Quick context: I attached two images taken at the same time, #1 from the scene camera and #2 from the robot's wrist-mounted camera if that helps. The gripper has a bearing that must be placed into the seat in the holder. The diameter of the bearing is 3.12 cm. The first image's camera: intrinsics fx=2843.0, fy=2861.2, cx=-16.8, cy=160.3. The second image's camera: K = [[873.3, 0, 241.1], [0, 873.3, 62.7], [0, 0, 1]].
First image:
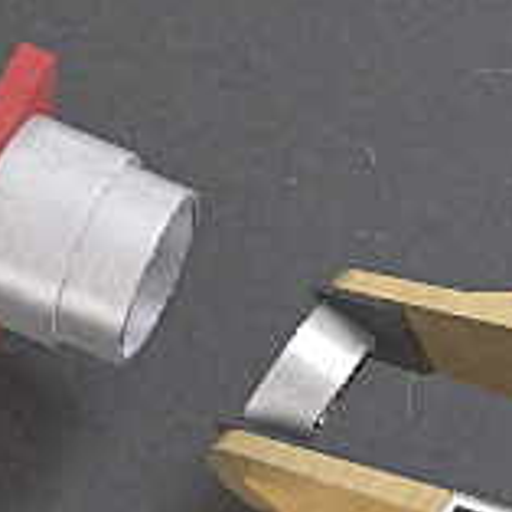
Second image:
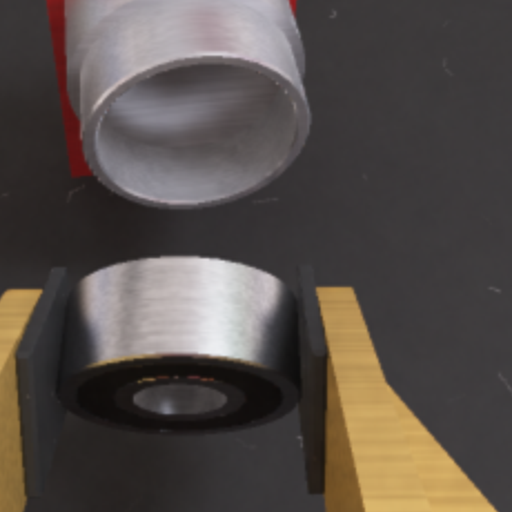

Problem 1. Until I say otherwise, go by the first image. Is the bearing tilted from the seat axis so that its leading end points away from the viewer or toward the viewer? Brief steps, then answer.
If it were straight, the bearing would be seen about 83° from end-on
It's seen about 86° from end-on
Its back end leans 86 - 83 = 3° away from the viewer, so its leading end points toward the viewer
Final answer: toward
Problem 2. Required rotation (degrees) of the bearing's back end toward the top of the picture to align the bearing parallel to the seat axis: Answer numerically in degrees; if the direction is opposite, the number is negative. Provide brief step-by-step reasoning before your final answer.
Leading end at x=276, y=370
10 mm back along its center line: x=321, y=401
If it were straight, that would be at x=326, y=392
The difference has a component of 10.6 px toward the bottom of the picture
At about 5.4 px/mm, that's 10.6 / 5.4 = 2.0 mm
Its back end leans asin(2.0 / 10) = 12° that way, so its leading end points toward the top of the picture
Final answer: 12
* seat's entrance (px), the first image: x=159, y=280
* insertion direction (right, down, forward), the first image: [-0.89, -0.38, 0.25]
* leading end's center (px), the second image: x=182, y=308
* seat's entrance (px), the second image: x=198, y=138
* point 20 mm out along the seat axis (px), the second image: x=216, y=244
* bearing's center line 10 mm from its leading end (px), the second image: x=180, y=383
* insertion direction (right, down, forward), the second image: [-0.16, -0.68, 0.72]
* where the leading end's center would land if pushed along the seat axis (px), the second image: x=163, y=158
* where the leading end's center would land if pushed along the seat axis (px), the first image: x=146, y=313
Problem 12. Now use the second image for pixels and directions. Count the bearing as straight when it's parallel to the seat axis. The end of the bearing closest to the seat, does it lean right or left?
It leans right.
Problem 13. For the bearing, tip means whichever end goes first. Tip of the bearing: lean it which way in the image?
Left
